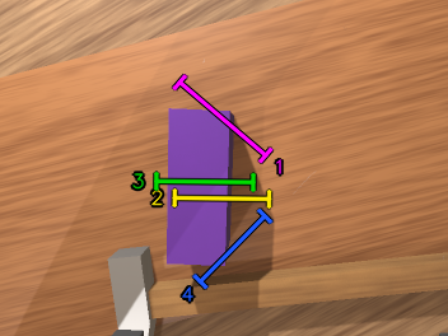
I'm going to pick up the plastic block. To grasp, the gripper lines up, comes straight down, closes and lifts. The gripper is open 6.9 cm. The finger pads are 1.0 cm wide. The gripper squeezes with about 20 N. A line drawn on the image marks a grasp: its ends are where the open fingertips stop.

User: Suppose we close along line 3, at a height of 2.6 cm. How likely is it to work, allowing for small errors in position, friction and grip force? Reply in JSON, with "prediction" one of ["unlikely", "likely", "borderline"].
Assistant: {"prediction": "likely"}
